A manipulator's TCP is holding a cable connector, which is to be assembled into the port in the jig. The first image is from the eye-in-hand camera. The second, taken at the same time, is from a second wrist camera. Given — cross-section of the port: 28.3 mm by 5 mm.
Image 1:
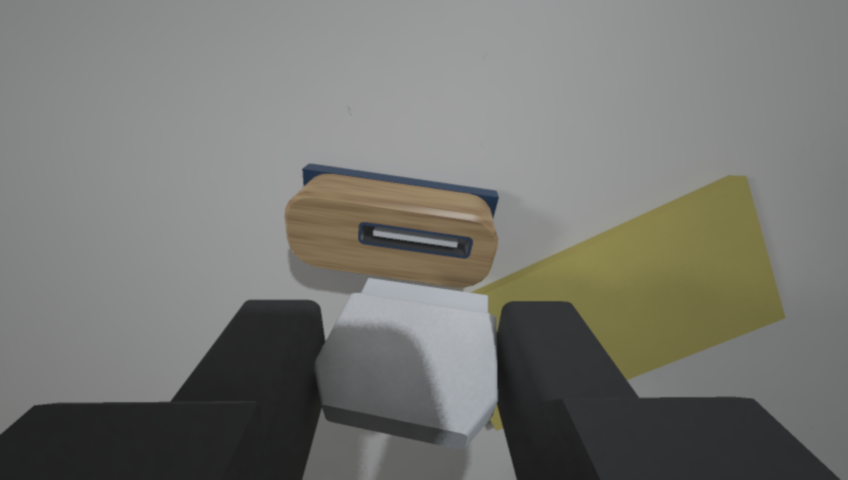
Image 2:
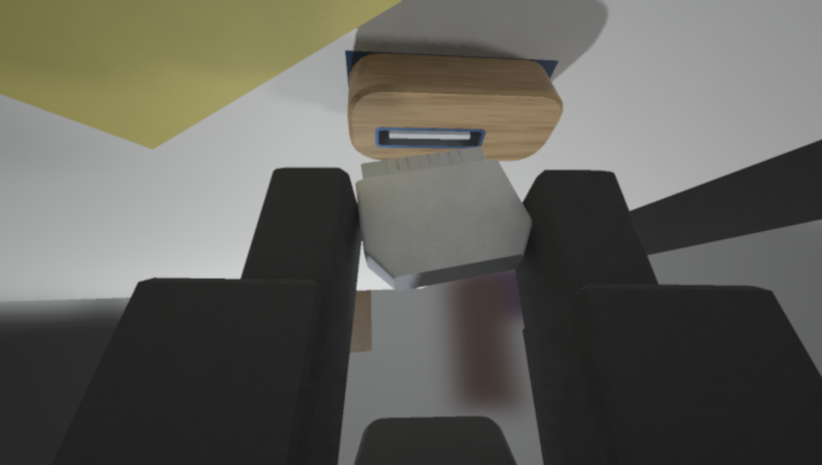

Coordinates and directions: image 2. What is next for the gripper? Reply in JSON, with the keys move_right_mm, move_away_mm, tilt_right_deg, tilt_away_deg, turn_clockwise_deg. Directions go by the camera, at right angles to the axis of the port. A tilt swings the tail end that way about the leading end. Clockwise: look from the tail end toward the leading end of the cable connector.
{"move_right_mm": 3.1, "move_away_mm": 6.0, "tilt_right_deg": -7, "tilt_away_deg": 3, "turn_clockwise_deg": 5}
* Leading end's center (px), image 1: (426, 293)
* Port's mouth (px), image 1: (415, 240)
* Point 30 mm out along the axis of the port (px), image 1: (400, 325)
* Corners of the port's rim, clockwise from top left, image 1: (362, 224), (470, 240), (466, 256), (361, 241)
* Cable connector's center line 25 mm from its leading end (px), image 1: (400, 397)
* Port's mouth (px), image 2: (430, 138)
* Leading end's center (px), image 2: (421, 162)
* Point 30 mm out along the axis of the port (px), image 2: (446, 230)
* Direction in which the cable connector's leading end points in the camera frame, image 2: [-0.20, -0.78, 0.59]
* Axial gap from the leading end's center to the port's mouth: 14 mm
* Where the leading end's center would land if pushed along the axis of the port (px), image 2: (416, 122)
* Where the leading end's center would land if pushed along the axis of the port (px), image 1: (429, 258)
